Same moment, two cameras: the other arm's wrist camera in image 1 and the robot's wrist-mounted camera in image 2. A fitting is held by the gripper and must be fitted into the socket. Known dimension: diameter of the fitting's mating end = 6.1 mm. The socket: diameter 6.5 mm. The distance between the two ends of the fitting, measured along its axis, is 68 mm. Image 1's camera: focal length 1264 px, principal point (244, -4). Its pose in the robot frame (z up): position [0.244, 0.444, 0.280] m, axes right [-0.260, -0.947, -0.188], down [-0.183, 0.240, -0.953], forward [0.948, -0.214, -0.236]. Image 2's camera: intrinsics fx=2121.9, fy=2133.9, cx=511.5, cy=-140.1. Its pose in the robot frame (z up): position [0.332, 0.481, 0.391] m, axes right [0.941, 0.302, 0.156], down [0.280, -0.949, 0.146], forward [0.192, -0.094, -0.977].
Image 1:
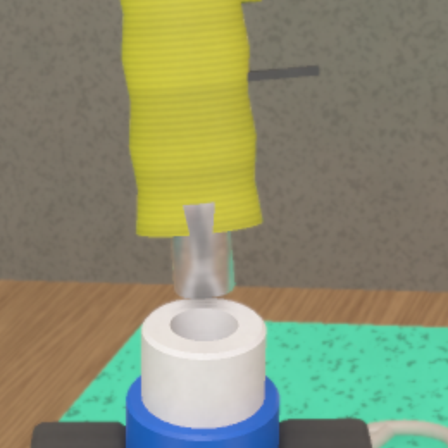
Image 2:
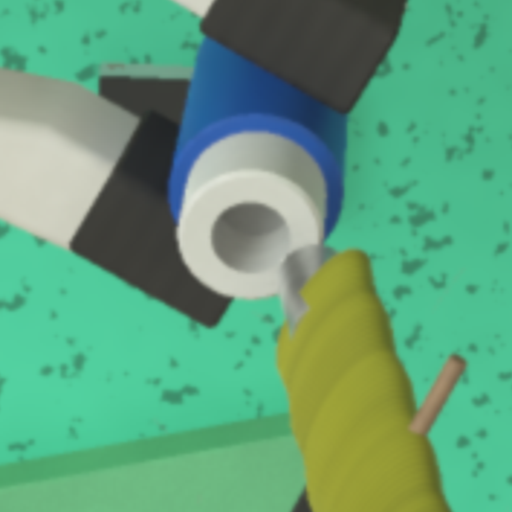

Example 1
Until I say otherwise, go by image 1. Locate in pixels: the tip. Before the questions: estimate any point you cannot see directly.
(204, 289)

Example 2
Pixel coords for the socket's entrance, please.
(204, 324)

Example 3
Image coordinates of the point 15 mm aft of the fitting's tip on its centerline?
(192, 141)

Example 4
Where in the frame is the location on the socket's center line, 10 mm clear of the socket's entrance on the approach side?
(205, 226)

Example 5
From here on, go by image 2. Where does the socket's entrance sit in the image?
(250, 237)

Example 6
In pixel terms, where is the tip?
(312, 275)

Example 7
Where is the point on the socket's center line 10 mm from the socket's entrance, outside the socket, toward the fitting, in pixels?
(242, 301)

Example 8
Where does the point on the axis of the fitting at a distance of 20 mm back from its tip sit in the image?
(351, 412)

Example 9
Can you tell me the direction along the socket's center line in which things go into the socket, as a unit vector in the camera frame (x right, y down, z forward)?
[-0.05, -0.32, 0.94]

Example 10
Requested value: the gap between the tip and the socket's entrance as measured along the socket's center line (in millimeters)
1 mm

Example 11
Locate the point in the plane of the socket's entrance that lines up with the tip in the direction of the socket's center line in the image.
(312, 271)

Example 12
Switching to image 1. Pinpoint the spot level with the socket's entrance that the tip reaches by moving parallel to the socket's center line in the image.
(204, 295)

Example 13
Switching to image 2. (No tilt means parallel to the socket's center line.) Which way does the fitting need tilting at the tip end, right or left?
Right

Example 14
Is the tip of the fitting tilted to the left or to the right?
The tip is tilted to the left.

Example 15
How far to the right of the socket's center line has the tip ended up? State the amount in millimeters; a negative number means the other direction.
5

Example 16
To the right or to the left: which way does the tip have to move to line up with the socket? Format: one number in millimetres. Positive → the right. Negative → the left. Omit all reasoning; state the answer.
-5

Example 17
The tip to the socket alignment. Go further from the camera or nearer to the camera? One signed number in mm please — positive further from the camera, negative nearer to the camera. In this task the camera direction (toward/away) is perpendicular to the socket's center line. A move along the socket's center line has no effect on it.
-3

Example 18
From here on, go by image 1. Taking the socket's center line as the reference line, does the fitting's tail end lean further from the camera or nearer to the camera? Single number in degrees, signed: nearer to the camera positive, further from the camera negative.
-9

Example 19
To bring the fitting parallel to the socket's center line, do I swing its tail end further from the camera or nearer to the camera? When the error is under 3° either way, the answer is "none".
Nearer
